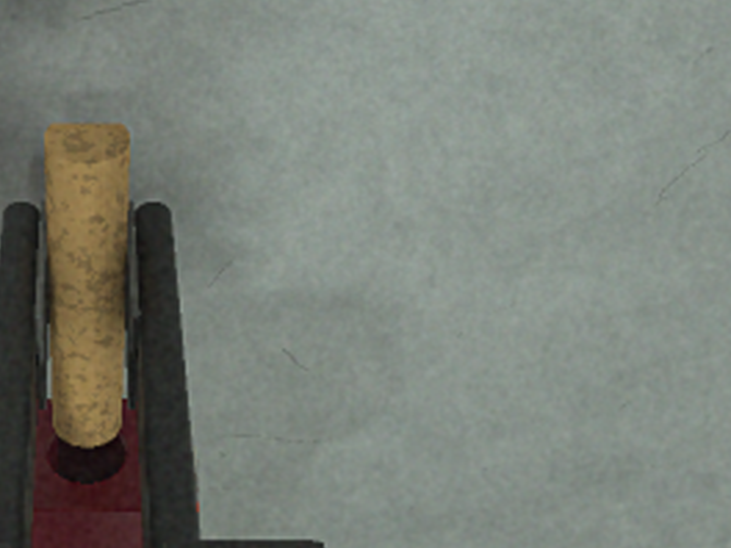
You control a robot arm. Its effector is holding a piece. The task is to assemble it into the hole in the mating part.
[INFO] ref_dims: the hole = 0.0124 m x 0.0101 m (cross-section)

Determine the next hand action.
It's lined up and straight, so guide it straight in.
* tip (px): (87, 419)
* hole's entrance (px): (87, 450)
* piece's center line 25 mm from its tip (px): (87, 304)
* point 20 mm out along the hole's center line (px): (87, 365)
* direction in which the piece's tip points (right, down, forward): [0.00, 0.76, 0.65]
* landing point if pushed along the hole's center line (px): (87, 450)
